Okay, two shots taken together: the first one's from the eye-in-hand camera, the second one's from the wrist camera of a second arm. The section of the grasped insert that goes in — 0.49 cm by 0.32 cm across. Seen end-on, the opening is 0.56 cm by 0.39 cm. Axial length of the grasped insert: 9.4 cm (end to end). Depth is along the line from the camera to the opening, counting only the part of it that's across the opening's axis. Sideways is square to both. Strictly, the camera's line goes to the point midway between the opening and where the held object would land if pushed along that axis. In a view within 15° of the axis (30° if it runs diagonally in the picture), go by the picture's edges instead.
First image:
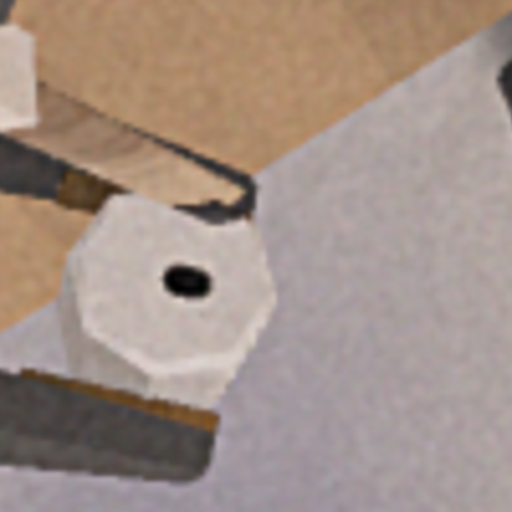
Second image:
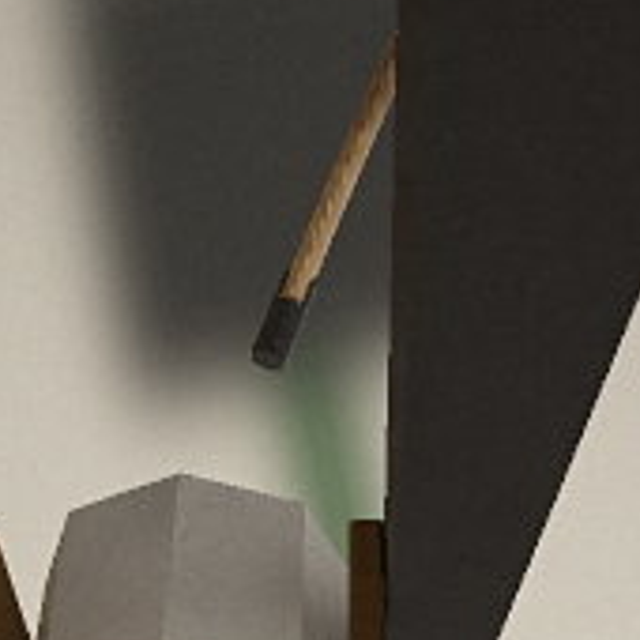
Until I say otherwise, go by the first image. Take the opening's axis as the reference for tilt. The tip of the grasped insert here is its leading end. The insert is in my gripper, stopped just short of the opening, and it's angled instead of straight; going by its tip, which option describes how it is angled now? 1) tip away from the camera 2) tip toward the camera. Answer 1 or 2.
1
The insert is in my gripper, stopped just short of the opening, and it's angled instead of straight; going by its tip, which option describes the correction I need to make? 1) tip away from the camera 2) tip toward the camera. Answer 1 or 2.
2
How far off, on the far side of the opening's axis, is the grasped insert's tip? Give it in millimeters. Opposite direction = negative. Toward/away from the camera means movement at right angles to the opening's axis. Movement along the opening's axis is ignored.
-3.6
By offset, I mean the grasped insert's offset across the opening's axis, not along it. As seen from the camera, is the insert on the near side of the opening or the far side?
near
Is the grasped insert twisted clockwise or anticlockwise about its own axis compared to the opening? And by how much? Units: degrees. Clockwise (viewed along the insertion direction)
12° anticlockwise
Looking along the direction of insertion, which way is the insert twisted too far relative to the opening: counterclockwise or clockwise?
counterclockwise
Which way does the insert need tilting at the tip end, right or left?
Left
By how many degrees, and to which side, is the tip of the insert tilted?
22° to the right
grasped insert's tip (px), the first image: (225, 207)
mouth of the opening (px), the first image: (187, 281)
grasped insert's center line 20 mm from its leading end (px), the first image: (143, 167)
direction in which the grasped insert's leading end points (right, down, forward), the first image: [0.51, 0.12, 0.85]
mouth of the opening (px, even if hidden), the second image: (207, 580)
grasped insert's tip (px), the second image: (267, 360)
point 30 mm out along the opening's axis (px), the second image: (229, 334)
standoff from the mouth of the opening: 26.1 mm
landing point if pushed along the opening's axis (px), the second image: (254, 580)
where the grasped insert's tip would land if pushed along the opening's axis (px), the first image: (182, 312)
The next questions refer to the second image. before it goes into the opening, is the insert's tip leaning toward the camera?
no
